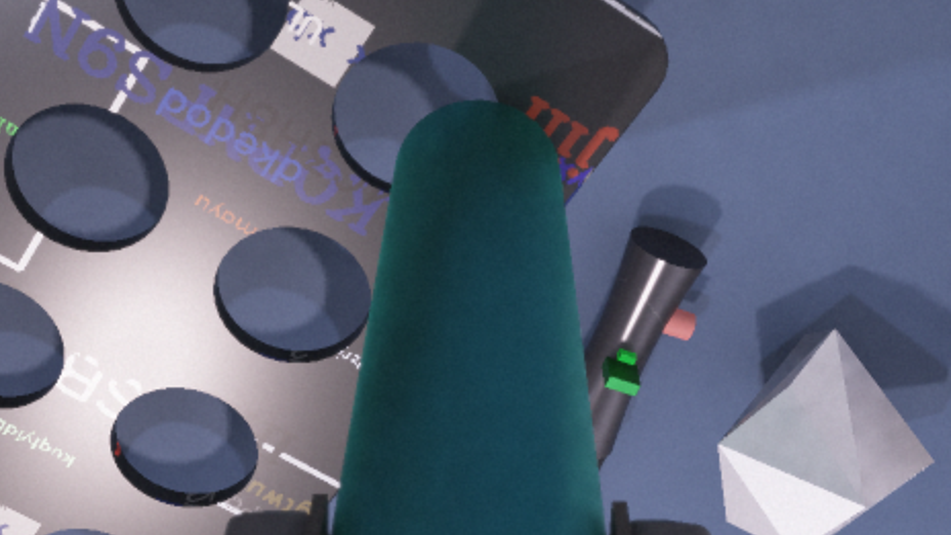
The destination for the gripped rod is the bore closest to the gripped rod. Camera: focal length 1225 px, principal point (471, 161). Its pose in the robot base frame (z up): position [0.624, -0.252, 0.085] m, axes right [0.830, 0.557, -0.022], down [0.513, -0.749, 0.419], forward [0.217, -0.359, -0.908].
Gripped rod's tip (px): (477, 177)
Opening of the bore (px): (416, 122)
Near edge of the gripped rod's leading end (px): (485, 100)
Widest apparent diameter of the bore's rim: 170 px
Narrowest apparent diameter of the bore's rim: 155 px
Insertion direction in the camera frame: [0.02, -0.42, 0.91]
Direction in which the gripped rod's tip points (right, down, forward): [0.01, -0.41, 0.91]
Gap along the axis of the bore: 1 mm
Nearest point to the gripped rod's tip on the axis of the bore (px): (415, 126)
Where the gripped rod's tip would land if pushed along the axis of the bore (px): (477, 172)
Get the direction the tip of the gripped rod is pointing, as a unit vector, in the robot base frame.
[0.00, -0.02, -1.00]
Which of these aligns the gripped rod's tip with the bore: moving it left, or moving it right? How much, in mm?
Left, 7 mm
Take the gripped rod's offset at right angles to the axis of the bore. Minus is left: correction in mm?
-7 mm
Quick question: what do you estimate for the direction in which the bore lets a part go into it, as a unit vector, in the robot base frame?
[0.00, 0.00, -1.00]
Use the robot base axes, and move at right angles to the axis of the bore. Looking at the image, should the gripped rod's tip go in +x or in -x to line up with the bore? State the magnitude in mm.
-x, 8 mm
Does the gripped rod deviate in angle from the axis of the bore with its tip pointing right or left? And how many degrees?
0 degrees
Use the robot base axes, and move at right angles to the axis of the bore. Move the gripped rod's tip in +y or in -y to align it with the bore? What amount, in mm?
+y, 1 mm
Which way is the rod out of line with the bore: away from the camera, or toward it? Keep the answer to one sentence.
It is out of line away from the camera.
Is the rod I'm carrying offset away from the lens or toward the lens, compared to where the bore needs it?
It's offset away from the lens.
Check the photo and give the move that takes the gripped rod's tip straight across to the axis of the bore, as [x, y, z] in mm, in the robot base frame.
[-8.2, 1.1, 0.0]
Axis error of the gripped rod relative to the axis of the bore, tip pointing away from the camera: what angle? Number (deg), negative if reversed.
1
